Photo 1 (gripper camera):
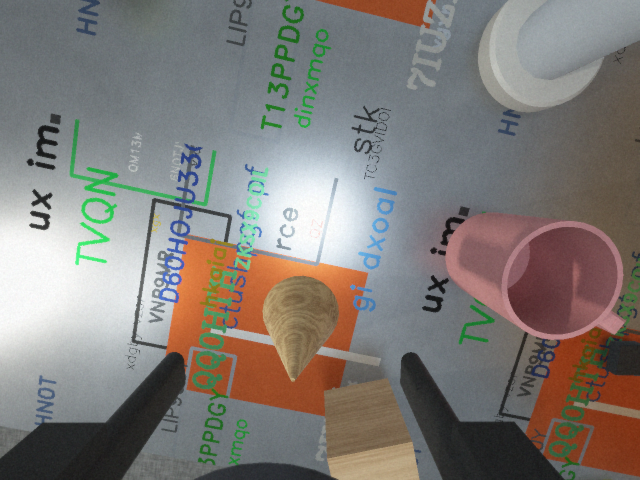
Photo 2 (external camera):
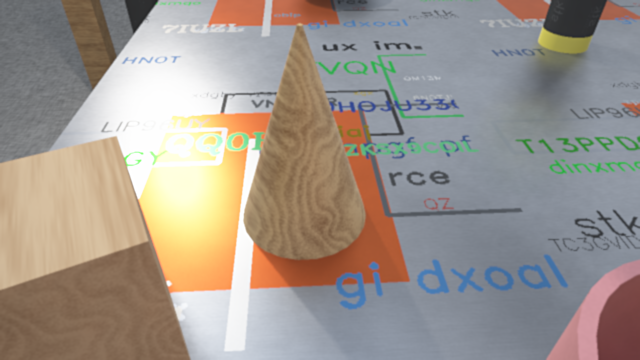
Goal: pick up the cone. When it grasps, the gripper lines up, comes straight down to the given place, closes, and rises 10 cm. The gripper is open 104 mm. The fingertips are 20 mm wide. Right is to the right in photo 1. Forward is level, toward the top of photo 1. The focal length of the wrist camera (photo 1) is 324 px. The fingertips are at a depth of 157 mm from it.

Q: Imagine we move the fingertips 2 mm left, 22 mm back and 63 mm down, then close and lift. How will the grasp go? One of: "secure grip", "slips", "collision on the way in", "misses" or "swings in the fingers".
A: secure grip

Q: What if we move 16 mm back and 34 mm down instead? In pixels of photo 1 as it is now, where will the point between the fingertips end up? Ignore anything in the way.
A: (297, 364)

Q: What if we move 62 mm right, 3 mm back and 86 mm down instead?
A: (383, 311)

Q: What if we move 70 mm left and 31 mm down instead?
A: (176, 342)
